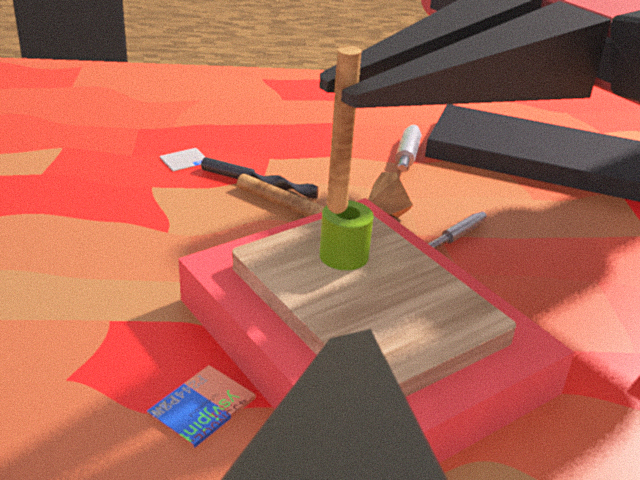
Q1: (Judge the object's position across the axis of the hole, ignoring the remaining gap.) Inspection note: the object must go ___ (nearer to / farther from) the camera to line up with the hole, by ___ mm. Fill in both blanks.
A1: Farther from, 7.9 mm
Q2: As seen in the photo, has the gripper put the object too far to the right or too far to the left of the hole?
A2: It has put it too far to the left.
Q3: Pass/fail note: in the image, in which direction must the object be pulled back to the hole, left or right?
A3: Right
